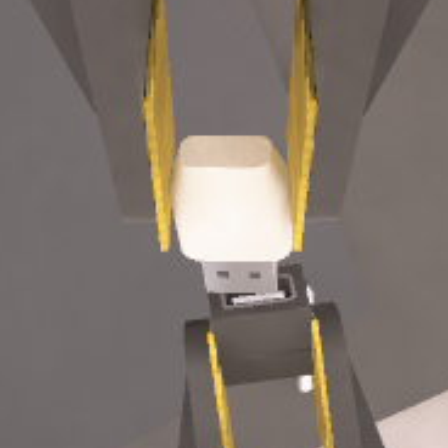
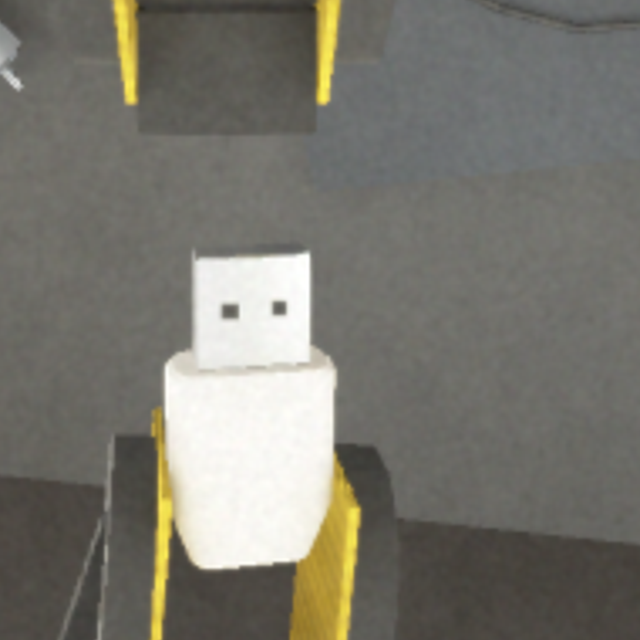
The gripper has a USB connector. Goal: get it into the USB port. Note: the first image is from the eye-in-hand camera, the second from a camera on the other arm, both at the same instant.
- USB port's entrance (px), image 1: (257, 291)
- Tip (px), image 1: (242, 282)
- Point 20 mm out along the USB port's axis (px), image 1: (248, 220)
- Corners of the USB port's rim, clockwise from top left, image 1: (223, 285), (288, 276), (292, 297), (225, 306)
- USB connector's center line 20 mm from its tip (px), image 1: (232, 210)
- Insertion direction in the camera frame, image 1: [0.10, 0.68, 0.73]
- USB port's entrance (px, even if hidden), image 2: (226, 122)
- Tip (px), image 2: (250, 250)
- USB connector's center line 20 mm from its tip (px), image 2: (249, 432)
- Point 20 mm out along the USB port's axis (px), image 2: (226, 296)
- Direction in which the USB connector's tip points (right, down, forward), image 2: [0.00, -0.99, -0.13]
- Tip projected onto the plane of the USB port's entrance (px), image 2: (251, 139)
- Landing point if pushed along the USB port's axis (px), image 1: (248, 323)
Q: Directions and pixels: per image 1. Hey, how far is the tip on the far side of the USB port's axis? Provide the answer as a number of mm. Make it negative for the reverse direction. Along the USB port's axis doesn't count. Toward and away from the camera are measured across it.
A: -7.0
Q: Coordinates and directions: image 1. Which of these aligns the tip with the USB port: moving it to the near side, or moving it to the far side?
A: Far side
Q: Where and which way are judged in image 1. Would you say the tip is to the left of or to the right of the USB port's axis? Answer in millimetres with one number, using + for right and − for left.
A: -2.5
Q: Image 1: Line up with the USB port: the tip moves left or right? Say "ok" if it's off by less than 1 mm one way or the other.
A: Right
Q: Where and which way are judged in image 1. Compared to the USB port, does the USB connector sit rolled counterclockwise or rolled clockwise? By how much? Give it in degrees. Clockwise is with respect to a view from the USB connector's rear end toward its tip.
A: 11° clockwise
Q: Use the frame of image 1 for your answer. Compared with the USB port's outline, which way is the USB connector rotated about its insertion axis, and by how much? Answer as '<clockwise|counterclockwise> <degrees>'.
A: clockwise 11
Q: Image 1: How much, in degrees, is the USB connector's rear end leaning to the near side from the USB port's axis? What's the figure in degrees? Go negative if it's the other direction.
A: 4
